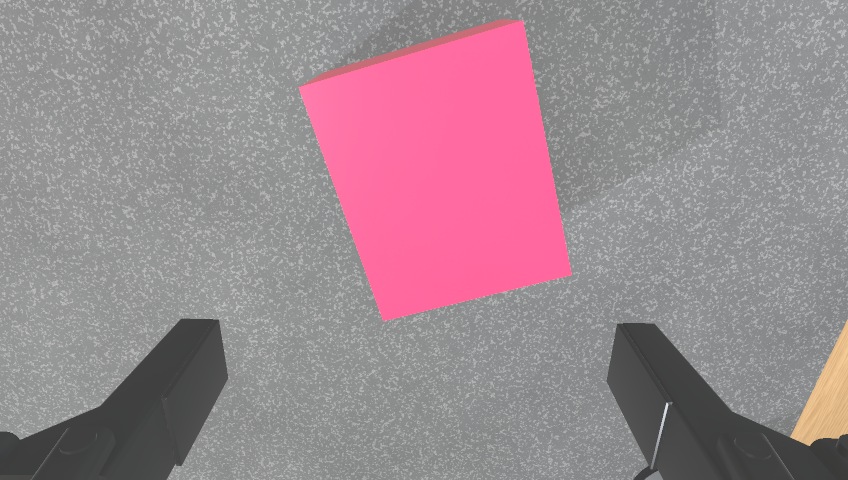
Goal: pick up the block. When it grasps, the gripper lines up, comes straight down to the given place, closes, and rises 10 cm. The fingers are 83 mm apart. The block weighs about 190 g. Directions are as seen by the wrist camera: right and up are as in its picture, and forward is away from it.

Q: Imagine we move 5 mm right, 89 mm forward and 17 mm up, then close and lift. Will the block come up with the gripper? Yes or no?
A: No

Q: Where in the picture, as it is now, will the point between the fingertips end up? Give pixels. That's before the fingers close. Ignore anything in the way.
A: (433, 257)

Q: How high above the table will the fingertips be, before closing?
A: 11 mm

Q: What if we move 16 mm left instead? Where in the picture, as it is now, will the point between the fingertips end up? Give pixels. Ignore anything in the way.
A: (344, 351)

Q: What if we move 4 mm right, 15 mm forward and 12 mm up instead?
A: (437, 290)

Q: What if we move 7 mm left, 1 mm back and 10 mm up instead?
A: (387, 305)
